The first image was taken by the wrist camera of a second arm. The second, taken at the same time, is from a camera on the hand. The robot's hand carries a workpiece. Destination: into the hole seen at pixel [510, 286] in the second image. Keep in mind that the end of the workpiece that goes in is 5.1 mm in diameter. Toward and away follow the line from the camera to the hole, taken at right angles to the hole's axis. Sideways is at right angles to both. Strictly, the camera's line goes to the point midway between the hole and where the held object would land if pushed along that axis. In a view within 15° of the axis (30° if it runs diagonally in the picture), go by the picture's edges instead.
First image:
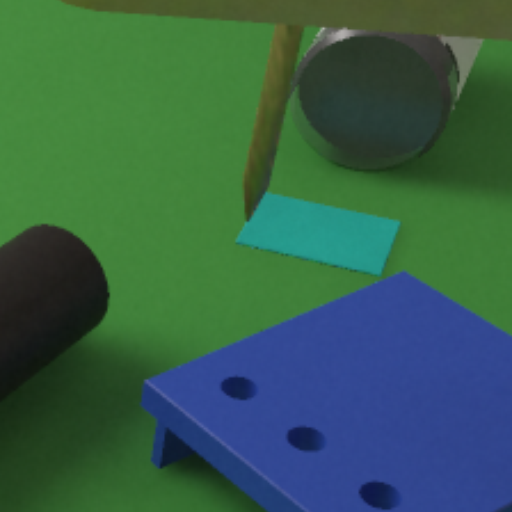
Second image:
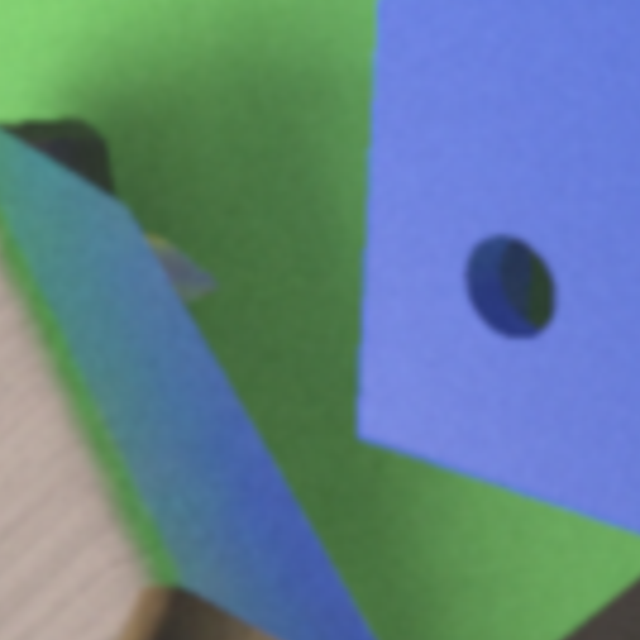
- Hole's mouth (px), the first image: x=239, y=387
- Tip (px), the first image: x=247, y=220
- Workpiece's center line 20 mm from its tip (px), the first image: x=268, y=122
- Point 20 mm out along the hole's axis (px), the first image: x=254, y=309
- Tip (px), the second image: x=213, y=284
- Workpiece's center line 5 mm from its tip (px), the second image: x=175, y=279
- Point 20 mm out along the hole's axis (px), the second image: x=403, y=305
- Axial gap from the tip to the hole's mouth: 37.0 mm
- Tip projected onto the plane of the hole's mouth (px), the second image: x=431, y=254
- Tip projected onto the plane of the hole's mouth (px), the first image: x=220, y=369
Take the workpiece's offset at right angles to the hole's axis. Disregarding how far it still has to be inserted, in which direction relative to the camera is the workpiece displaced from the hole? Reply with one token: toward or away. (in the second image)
away
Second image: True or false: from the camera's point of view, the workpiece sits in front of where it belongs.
False
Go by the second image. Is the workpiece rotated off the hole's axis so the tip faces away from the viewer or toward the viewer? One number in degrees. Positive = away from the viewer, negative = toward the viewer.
-1.1
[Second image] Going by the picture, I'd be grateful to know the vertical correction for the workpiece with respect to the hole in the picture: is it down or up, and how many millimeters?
Down, 3.3 mm
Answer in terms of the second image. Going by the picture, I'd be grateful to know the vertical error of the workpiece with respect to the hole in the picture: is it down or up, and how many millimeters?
Up, 3.3 mm
